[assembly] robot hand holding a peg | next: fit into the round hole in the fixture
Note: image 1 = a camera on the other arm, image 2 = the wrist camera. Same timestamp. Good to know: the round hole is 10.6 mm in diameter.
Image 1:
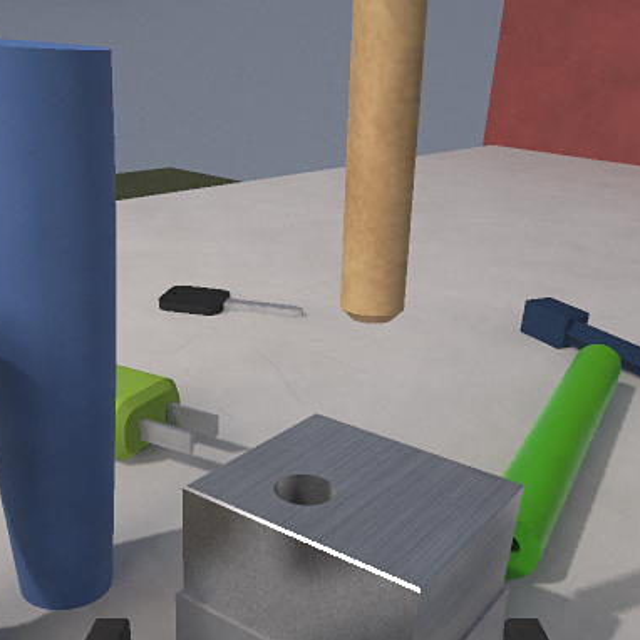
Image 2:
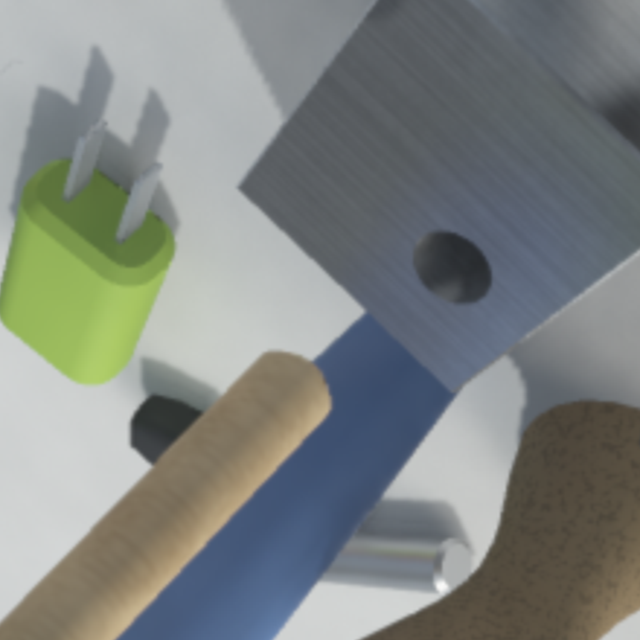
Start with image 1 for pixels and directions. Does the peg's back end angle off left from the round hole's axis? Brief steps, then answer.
Tip at (371, 317)
30 mm back along its center line: (384, 104)
If it were straight, that would be at (392, 105)
The difference has a component of 8.2 px left
At about 7.34 px/mm, that's 8.2 / 7.34 = 1.1 mm
Its back end leans asin(1.1 / 30) = 2° that way, so its tip points right
Final answer: yes
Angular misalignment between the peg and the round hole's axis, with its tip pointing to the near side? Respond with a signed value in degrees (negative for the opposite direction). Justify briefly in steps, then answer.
If it were straight, the peg would be seen about 72° from end-on
It's seen about 74° from end-on
Its back end leans 74 - 72 = 2° to the far side, so its tip points to the near side
Final answer: 2
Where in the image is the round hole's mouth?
(304, 489)
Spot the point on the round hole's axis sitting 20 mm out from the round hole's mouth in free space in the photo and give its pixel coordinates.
(312, 380)
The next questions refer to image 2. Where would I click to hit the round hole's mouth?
(451, 268)
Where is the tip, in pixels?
(302, 376)
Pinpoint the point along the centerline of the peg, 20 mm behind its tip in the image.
(187, 495)
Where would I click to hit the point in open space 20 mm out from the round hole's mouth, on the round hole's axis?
(358, 370)
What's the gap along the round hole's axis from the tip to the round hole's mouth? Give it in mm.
31.1 mm
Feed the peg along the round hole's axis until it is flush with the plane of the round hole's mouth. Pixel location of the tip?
(456, 211)
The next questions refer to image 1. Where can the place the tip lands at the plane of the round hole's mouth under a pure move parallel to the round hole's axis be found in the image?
(353, 492)
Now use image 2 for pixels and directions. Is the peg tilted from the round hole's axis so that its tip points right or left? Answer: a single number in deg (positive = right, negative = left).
1
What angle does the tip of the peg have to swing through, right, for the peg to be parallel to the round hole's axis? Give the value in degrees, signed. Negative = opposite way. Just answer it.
-1
